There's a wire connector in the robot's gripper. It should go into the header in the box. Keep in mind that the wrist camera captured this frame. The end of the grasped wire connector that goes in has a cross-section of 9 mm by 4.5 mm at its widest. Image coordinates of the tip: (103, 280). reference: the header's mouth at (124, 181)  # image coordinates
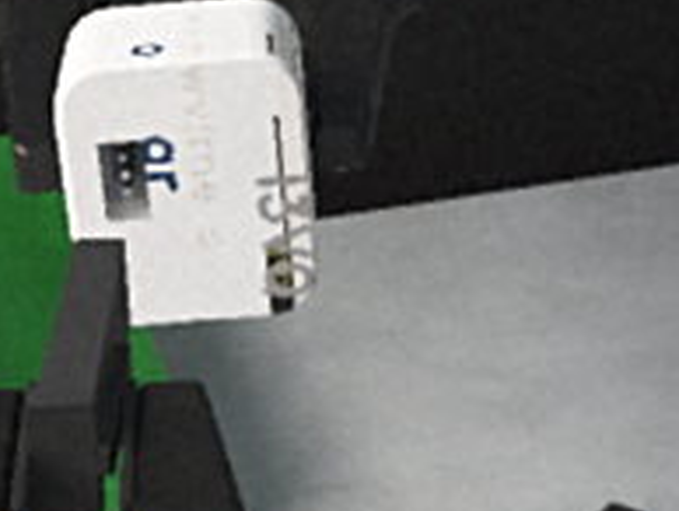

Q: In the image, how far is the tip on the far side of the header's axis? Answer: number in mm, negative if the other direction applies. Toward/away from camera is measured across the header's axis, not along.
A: -3.4

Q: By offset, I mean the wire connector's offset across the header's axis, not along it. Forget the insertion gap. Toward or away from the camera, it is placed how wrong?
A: Too much toward the camera

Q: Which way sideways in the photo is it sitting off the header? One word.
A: left

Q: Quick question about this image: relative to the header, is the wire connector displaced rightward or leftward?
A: It's displaced leftward.

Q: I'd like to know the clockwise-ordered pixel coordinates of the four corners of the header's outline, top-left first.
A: (96, 143), (142, 139), (152, 219), (106, 222)

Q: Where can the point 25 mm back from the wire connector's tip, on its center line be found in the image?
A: (68, 445)

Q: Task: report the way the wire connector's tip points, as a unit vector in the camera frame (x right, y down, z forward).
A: [0.08, -0.38, 0.92]

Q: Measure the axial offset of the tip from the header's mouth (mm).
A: 26.7 mm

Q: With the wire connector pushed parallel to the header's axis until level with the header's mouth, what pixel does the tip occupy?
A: (120, 151)

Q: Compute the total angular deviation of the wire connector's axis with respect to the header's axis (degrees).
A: 2°
